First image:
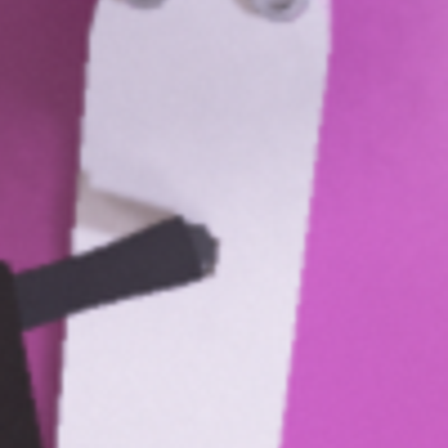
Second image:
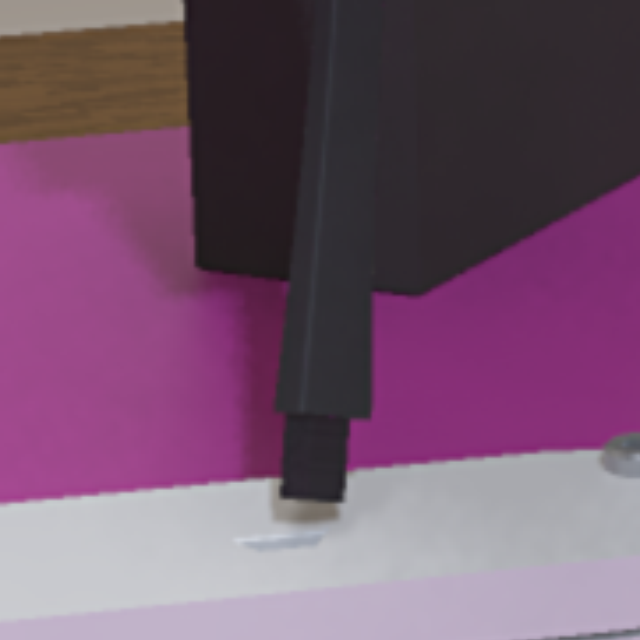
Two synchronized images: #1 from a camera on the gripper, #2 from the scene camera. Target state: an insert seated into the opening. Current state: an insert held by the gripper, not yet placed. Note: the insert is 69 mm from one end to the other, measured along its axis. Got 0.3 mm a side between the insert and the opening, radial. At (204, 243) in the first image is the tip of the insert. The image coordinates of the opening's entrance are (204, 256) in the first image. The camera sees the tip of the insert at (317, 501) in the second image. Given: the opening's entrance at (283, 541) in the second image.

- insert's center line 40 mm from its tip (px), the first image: (24, 301)
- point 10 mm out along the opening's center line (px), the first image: (195, 290)
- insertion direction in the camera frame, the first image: [0.29, -0.29, 0.91]
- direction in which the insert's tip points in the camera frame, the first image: [0.59, -0.08, 0.81]
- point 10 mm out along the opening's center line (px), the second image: (279, 414)
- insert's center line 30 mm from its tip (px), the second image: (343, 104)
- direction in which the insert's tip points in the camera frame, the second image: [-0.06, 1.00, -0.06]
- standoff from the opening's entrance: 0.3 cm
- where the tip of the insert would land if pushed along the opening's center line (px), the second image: (318, 538)
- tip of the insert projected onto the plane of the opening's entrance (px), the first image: (207, 234)

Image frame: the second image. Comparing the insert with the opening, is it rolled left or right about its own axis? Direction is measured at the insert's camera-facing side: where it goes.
right

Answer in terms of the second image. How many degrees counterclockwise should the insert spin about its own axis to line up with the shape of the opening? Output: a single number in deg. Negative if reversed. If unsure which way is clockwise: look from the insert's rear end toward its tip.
-29.8

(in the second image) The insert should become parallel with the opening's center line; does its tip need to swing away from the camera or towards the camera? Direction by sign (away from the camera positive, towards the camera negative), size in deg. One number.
21.0

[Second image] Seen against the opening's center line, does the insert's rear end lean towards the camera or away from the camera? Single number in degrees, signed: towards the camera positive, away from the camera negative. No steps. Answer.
-21.0

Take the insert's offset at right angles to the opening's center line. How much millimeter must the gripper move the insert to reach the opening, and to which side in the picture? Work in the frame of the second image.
3 mm to the left

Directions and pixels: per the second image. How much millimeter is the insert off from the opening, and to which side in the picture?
3 mm to the right

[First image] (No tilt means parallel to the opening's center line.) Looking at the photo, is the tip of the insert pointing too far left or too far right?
It's pointing too far right.
